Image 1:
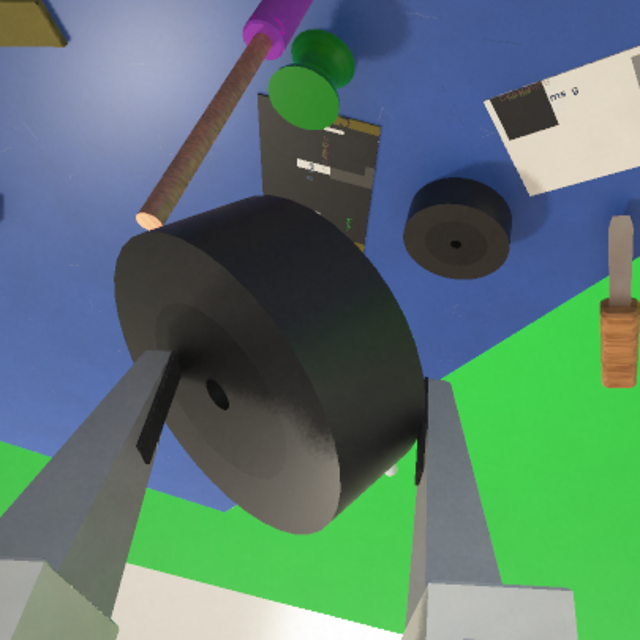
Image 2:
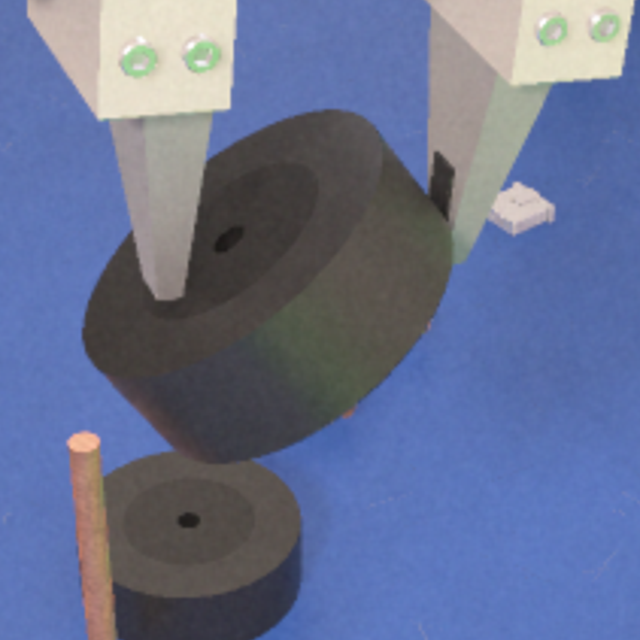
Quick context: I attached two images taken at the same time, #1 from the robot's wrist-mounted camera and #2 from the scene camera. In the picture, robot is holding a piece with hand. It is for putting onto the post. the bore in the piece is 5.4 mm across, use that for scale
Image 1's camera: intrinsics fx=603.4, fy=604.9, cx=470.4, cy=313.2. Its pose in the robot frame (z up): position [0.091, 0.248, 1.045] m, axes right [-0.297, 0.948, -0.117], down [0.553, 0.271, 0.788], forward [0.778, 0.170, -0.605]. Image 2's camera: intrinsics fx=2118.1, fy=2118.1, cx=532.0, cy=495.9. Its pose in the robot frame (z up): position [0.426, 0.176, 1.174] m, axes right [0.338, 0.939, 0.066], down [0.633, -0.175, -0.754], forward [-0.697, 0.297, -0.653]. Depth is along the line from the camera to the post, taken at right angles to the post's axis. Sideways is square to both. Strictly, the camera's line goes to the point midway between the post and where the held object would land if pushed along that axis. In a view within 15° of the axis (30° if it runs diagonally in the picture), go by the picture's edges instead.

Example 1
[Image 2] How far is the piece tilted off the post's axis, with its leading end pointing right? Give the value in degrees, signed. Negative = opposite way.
35
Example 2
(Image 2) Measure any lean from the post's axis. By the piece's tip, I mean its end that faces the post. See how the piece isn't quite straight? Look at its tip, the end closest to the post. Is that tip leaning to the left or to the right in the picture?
Right
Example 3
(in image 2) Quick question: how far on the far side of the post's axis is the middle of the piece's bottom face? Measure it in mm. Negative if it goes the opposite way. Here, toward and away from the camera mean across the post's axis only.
6
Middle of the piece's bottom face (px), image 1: (311, 339)
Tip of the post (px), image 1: (149, 222)
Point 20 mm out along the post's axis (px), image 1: (94, 310)
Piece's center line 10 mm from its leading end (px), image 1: (265, 366)
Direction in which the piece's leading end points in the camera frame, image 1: [0.57, -0.41, 0.71]
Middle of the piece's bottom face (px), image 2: (307, 330)
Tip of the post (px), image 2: (83, 442)
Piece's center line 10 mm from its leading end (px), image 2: (266, 283)
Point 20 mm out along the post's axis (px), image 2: (73, 332)
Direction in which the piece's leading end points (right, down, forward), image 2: [0.51, 0.62, 0.59]
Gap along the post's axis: 14 mm
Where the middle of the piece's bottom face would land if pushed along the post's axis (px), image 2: (307, 407)
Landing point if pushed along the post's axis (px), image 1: (332, 277)
